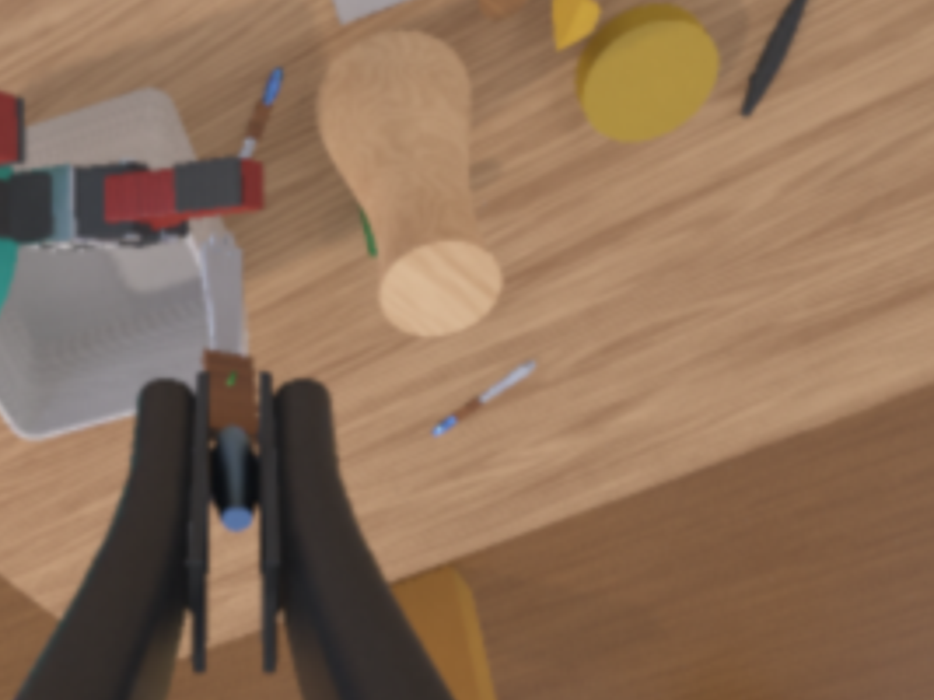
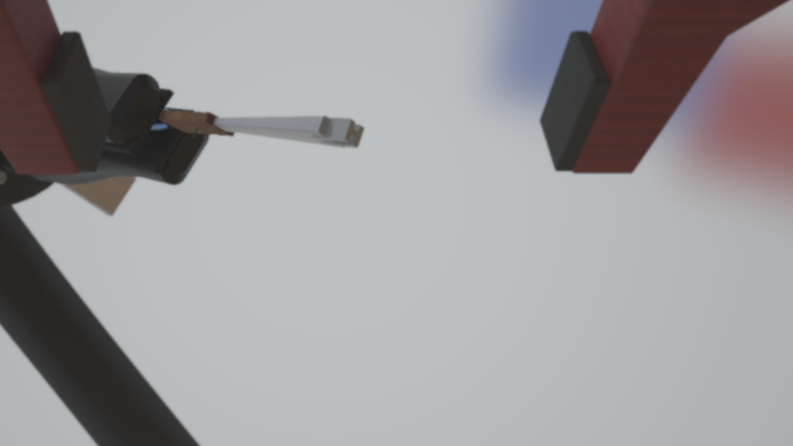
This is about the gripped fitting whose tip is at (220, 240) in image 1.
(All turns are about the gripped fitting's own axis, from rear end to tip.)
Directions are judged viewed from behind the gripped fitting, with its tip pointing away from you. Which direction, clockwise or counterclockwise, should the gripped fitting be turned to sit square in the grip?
Counterclockwise

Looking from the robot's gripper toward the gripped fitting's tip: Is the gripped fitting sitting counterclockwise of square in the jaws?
No

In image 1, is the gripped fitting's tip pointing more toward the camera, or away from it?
Away

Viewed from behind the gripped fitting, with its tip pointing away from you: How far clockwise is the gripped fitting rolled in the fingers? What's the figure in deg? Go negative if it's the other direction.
+13

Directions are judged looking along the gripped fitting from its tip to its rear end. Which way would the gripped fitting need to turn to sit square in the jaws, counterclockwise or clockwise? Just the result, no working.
Clockwise
